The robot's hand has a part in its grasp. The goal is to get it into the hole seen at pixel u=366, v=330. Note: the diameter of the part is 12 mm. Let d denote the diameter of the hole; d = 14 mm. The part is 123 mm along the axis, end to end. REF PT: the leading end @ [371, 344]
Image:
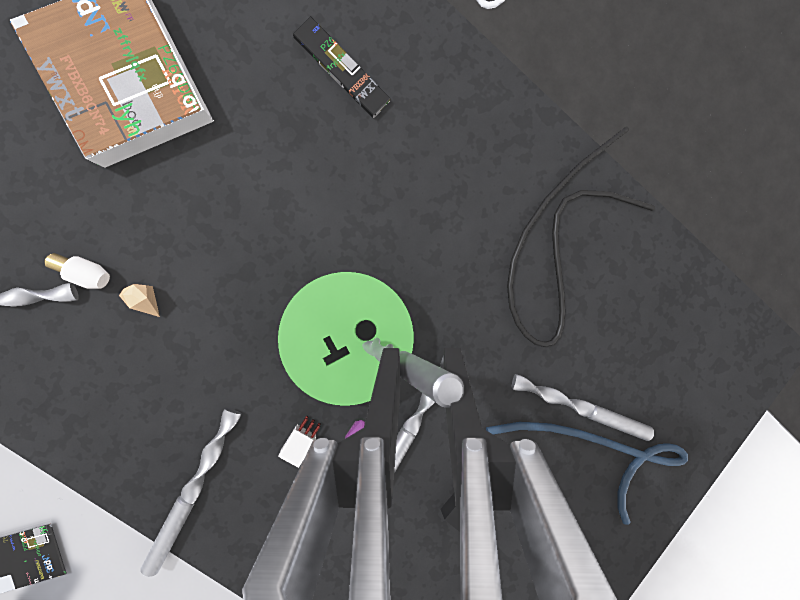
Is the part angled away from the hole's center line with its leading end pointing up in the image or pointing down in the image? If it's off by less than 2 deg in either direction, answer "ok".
ok
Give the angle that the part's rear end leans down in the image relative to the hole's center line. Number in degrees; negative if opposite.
-1
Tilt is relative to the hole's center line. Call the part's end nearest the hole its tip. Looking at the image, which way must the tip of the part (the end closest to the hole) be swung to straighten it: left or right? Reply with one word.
right
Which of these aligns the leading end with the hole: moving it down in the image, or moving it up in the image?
up
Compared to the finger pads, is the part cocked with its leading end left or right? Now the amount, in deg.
left, 20 deg
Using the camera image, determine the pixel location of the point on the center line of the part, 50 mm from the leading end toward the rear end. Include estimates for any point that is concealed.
[392, 356]
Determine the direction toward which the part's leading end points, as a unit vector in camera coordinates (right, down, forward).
[-0.29, -0.02, 0.96]
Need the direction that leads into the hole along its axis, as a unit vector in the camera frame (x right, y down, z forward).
[-0.13, -0.04, 0.99]
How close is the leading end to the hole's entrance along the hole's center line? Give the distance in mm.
Can't tell exactly from nearly end-on: roughly 0 to 22 mm. A look from the side would settle it.
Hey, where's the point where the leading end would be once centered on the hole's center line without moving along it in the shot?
[366, 330]
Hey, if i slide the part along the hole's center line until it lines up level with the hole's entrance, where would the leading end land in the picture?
[371, 344]
